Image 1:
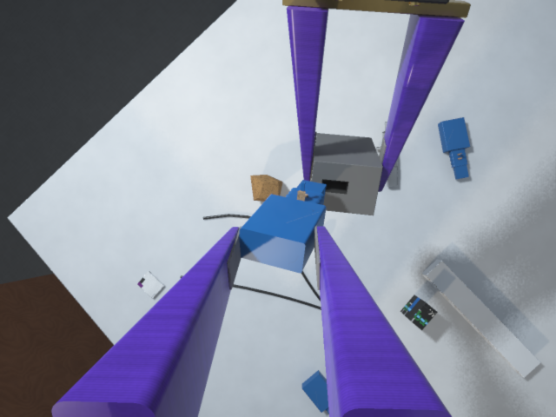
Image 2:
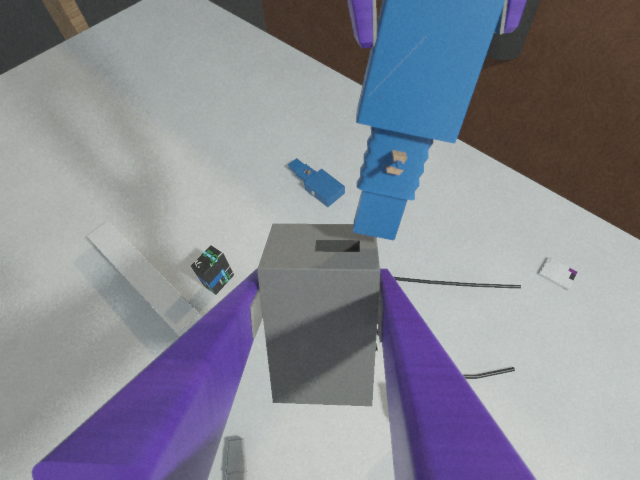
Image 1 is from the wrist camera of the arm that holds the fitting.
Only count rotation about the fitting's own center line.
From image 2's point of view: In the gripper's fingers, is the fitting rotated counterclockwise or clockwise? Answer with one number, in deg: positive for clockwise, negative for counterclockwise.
+6.8
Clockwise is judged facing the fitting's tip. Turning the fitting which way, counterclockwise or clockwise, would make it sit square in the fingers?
Clockwise
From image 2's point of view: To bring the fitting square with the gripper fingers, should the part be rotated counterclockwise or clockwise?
Counterclockwise
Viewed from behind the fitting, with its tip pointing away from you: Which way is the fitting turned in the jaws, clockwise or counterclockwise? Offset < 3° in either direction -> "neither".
Clockwise
